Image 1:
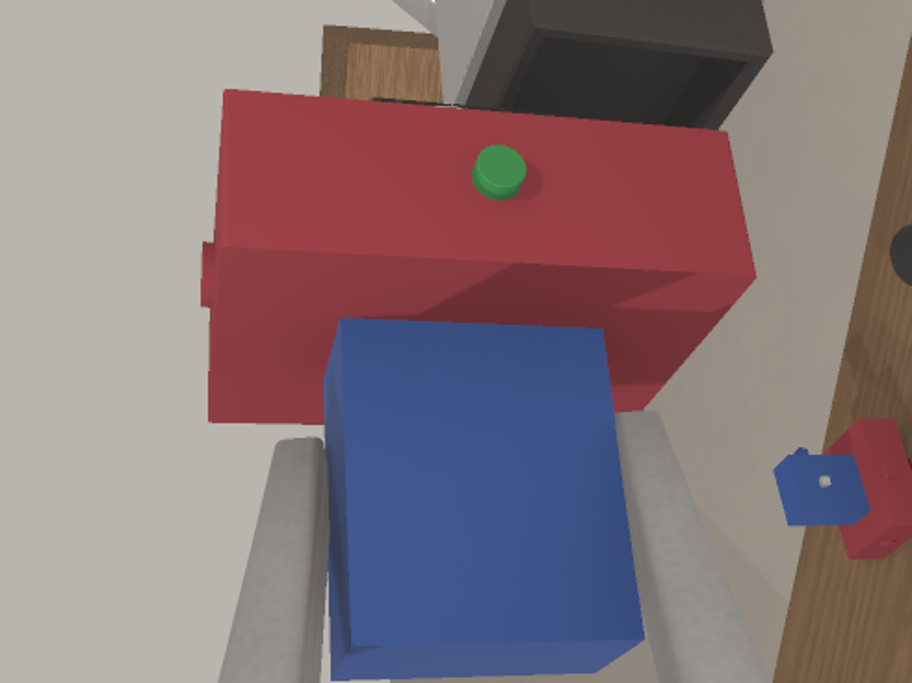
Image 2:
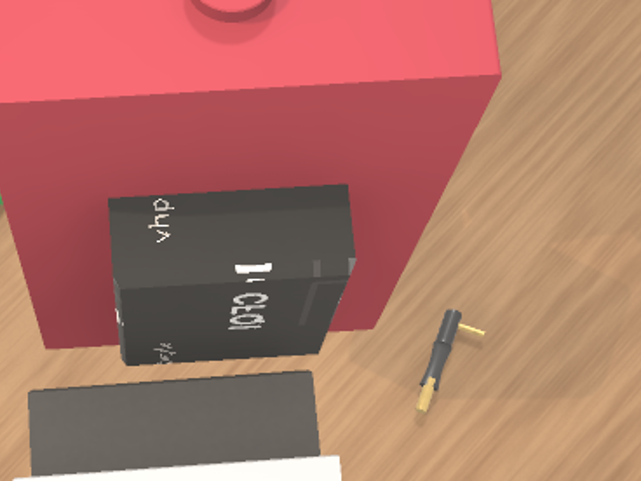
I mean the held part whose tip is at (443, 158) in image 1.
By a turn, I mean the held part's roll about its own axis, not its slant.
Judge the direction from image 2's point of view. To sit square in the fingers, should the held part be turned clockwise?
yes
